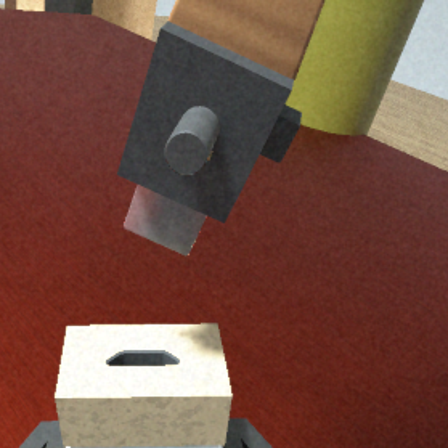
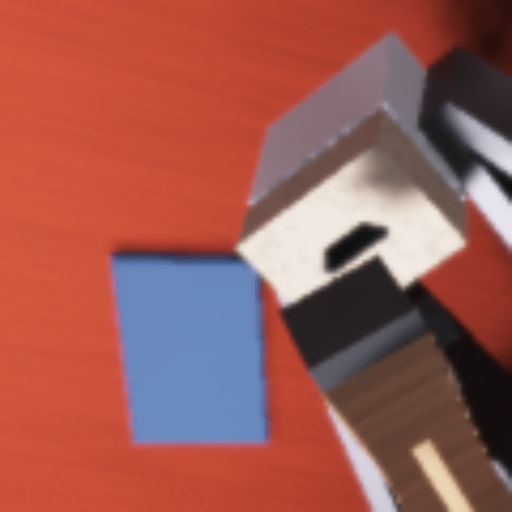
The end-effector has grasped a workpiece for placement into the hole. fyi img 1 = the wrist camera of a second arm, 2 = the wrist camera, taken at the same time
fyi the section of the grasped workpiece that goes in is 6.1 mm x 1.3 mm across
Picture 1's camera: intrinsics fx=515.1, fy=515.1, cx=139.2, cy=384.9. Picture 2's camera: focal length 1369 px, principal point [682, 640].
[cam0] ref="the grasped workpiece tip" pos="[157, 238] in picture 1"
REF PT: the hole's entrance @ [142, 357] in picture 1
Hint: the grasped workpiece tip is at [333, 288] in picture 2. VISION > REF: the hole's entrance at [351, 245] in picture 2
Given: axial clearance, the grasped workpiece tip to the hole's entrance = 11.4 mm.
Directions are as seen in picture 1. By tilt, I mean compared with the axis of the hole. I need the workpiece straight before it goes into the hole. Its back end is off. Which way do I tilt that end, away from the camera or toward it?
Away from the camera.
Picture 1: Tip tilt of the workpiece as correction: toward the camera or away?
As correction, the tip should be tilted 8° toward the camera.
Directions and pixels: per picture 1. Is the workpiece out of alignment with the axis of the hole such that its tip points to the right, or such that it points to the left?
left
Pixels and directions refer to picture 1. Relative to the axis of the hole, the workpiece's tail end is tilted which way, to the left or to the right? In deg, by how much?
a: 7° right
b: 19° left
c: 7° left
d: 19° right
d
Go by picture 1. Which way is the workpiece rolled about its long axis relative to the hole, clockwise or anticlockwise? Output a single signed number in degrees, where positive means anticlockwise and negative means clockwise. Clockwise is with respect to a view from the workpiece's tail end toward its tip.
-15
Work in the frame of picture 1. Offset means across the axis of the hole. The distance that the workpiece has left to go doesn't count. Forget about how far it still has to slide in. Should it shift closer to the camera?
Yes
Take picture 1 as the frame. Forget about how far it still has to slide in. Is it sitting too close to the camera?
No
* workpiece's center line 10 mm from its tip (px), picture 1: [202, 125]
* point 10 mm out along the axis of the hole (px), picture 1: [141, 266]
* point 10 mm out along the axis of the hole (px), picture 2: [342, 309]
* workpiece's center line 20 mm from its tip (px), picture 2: [405, 412]
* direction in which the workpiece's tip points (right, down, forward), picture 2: [-0.42, -0.60, 0.68]
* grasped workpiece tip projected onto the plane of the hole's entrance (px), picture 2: [344, 216]
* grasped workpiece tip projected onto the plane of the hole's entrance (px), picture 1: [156, 343]
